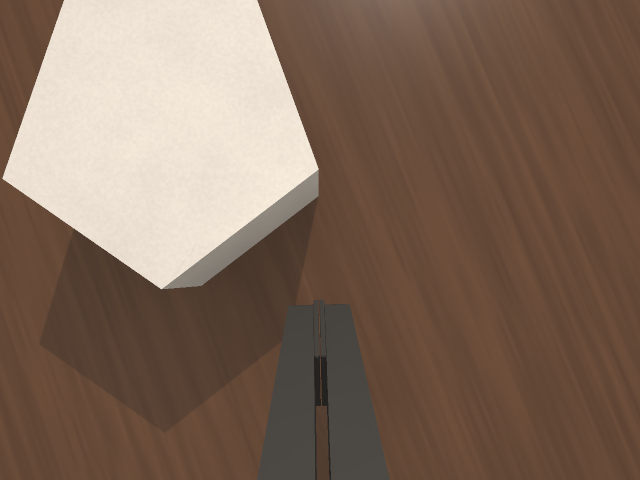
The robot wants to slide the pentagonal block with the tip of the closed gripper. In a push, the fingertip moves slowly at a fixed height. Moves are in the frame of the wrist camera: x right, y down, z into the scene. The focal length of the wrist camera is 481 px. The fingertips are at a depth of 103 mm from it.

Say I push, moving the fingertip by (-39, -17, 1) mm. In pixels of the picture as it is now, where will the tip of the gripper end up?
(138, 247)

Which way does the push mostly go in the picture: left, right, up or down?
left

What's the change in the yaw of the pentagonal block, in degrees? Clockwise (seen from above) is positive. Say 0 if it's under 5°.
30
